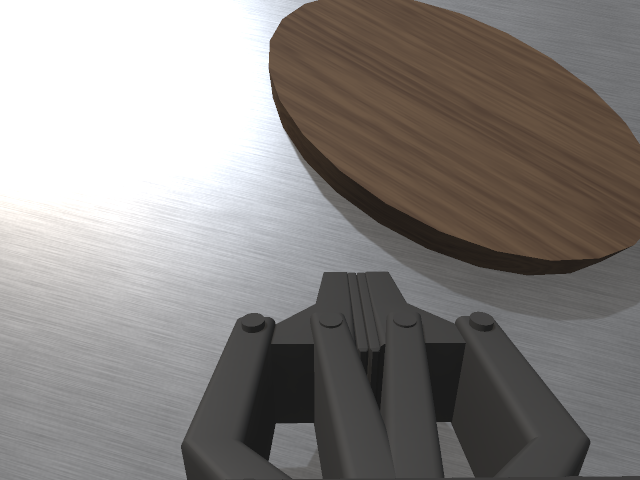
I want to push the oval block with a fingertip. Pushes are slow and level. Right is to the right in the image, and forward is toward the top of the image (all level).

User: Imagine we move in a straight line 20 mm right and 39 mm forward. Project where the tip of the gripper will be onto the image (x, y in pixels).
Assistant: (418, 172)

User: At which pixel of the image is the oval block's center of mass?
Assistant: (444, 125)

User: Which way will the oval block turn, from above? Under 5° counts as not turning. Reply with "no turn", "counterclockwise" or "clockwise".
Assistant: no turn

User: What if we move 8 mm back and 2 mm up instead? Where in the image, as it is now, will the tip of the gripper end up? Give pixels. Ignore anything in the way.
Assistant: (356, 336)
